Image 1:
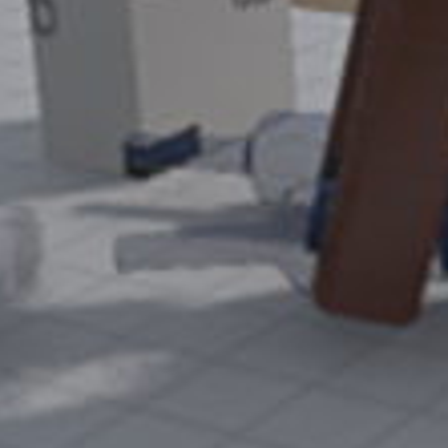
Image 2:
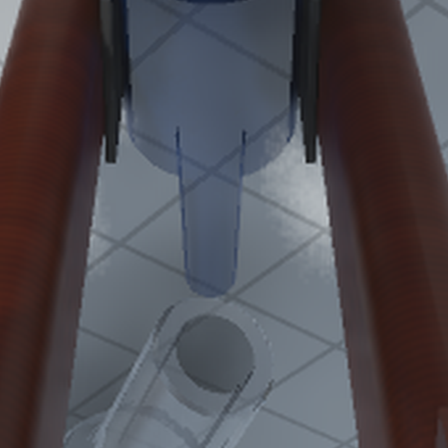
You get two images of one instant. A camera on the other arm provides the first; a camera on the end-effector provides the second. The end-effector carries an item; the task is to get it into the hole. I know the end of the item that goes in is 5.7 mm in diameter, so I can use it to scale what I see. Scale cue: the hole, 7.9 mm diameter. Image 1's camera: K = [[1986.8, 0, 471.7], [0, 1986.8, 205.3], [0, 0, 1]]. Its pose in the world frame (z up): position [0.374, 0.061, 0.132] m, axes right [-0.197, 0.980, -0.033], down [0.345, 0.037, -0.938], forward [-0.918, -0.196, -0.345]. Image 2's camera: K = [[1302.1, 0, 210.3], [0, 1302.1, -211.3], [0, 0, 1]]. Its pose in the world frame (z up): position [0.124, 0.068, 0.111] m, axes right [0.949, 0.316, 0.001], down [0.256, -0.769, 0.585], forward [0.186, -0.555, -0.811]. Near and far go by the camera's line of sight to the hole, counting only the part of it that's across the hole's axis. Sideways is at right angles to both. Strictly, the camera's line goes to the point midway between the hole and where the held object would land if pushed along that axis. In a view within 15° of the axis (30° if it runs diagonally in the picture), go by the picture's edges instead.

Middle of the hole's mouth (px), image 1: (25, 254)
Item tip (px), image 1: (116, 254)
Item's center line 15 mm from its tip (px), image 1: (236, 244)
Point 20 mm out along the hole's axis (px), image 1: (178, 261)
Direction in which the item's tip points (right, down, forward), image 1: [-0.99, 0.08, -0.10]
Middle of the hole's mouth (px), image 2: (215, 353)
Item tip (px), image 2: (210, 274)
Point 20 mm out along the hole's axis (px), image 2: (289, 230)
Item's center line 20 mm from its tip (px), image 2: (210, 130)
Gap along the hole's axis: 1.0 cm
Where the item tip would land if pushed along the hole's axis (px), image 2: (176, 335)
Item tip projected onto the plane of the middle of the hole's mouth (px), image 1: (39, 250)
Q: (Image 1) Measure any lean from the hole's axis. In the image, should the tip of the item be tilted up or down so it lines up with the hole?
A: up
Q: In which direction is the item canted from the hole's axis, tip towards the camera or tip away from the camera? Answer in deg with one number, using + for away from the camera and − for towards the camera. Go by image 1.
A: -17
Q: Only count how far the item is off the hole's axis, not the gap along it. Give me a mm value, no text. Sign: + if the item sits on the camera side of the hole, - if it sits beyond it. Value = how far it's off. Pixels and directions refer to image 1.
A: -4
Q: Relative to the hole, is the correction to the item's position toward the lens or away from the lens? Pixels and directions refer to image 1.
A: Toward the lens
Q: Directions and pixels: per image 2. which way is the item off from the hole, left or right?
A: left
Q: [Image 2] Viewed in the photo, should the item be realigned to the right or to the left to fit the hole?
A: Right
